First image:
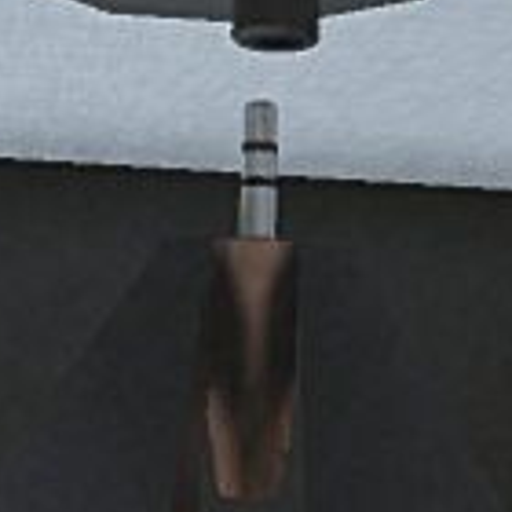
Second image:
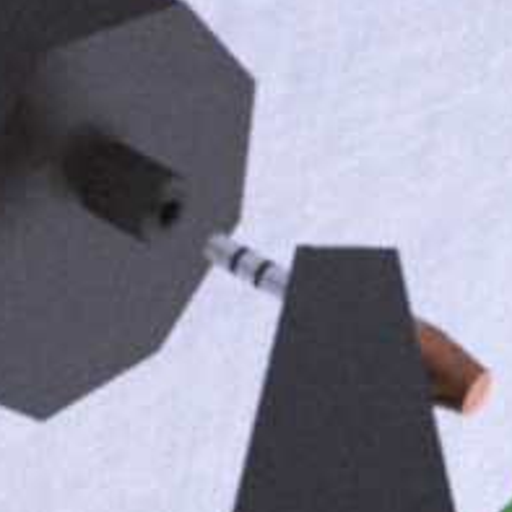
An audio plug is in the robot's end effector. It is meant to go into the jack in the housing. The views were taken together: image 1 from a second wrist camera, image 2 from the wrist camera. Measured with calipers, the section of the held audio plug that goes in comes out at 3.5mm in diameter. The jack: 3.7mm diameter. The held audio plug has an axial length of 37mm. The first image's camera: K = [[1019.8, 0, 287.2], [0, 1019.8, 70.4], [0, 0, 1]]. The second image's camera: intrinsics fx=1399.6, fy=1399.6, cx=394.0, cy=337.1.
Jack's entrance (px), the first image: (275, 42)
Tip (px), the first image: (261, 102)
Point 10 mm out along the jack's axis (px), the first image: (272, 138)
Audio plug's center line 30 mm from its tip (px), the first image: (251, 415)
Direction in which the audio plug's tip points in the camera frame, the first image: [0.02, -0.97, 0.25]
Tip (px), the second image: (211, 244)
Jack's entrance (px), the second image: (169, 213)
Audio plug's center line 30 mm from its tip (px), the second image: (424, 363)
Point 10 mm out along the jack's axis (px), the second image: (234, 249)
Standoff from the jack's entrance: 6.4 mm
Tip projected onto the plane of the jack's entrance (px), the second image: (169, 221)
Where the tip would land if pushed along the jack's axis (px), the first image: (263, 42)
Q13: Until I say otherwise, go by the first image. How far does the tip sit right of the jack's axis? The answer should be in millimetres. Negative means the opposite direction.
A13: -1.2
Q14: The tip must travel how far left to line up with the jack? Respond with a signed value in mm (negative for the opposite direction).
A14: -1.2
